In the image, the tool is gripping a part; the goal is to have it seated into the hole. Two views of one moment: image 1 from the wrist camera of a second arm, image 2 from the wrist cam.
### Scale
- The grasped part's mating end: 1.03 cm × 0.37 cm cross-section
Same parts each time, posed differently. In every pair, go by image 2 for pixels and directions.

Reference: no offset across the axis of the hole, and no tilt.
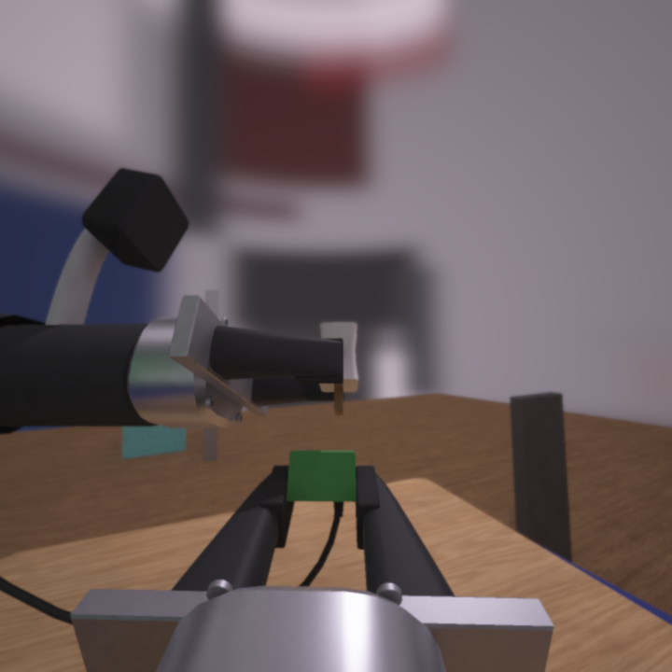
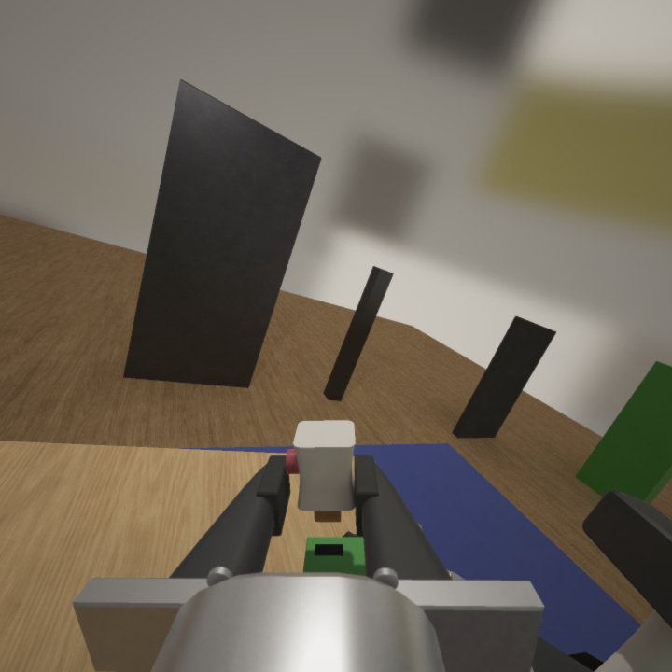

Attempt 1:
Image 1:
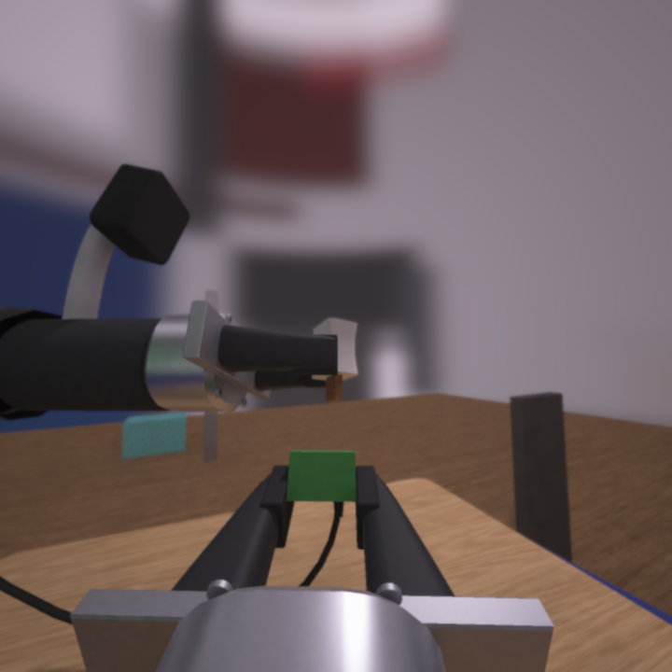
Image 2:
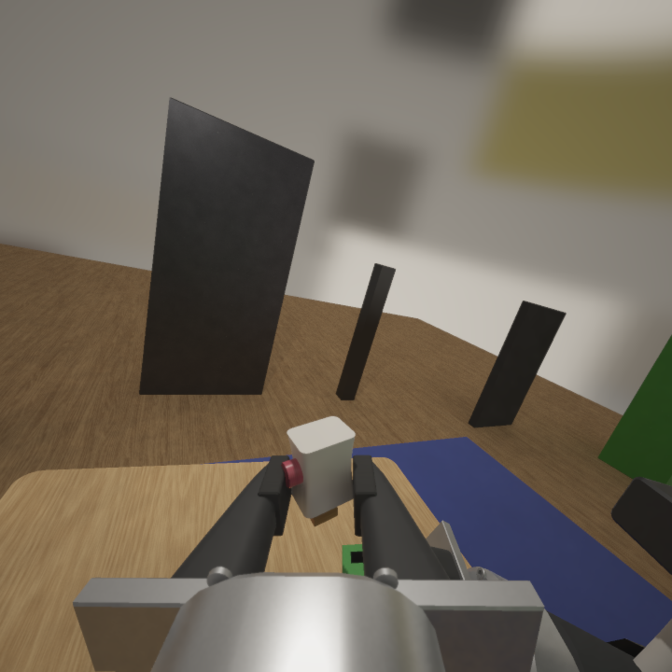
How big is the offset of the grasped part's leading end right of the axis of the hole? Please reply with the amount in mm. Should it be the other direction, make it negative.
-14.4
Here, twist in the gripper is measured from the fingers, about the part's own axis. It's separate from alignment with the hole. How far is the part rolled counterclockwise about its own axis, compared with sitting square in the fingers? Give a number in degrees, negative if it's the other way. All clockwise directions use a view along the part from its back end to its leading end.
31
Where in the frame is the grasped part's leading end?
[324, 518]
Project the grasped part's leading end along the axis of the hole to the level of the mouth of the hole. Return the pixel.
[331, 565]
